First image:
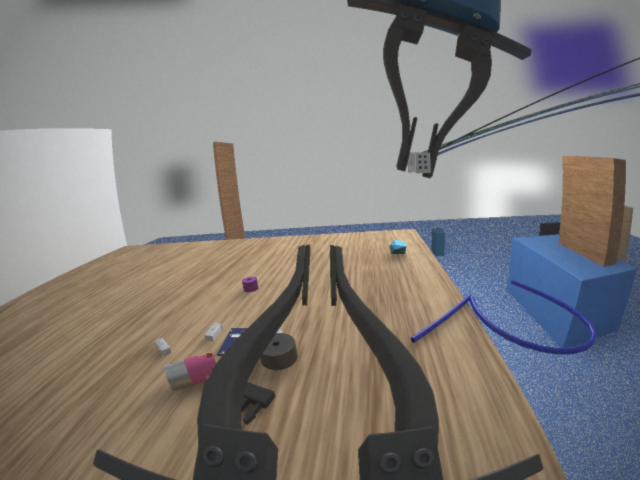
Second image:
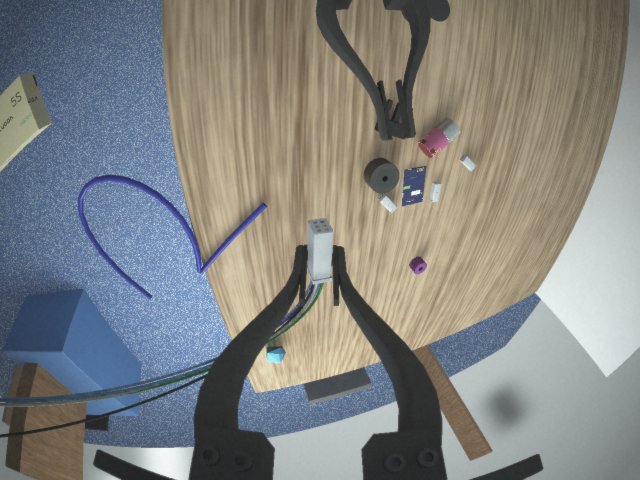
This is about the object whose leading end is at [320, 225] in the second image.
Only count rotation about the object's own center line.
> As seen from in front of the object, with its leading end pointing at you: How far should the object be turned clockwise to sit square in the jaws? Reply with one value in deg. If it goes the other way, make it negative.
17
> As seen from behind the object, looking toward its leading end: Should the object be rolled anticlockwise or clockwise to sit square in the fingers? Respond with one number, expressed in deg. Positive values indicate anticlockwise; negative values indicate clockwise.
17
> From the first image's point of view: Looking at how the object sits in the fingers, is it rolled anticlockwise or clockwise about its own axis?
anticlockwise
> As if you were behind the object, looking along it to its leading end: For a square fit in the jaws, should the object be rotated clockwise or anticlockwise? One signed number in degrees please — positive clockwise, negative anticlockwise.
-17
